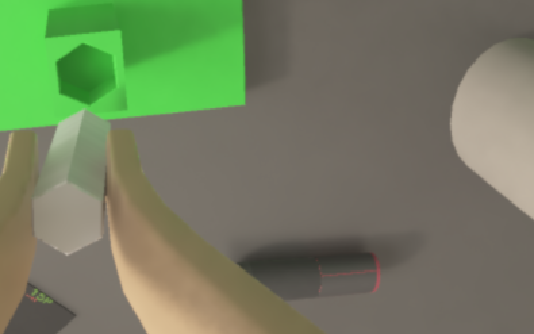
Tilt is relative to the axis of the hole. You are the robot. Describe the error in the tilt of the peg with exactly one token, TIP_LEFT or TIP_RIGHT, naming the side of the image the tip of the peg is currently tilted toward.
TIP_RIGHT

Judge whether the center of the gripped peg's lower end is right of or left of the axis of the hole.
left

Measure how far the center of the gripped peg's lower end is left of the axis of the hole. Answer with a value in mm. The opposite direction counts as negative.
1

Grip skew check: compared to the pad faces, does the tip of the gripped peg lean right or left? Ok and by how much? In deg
5° right

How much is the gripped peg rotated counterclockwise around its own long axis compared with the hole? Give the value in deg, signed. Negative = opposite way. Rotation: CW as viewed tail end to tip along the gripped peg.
-6

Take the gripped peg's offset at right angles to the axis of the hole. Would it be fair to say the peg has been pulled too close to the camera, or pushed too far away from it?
pushed

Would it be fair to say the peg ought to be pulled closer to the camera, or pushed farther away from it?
pulled

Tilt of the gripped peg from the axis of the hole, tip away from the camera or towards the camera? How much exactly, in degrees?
7° away

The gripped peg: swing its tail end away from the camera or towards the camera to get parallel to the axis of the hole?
away

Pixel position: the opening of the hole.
[87, 74]

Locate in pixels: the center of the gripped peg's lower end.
[85, 136]

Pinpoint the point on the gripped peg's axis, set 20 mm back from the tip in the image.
[78, 165]

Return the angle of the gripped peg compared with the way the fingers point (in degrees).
8

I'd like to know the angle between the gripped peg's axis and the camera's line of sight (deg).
17

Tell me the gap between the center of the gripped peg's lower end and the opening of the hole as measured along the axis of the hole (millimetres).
8

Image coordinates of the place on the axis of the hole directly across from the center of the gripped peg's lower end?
[88, 86]

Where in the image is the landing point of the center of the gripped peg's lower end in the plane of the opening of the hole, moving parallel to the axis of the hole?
[84, 122]
